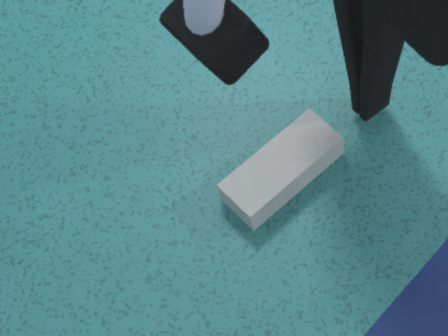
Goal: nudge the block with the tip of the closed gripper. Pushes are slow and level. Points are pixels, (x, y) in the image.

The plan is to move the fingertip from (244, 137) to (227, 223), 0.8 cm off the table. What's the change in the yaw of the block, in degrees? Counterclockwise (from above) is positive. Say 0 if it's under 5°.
25

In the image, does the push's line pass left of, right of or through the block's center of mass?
Left of it

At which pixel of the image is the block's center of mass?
(281, 168)

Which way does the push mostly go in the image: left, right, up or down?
down
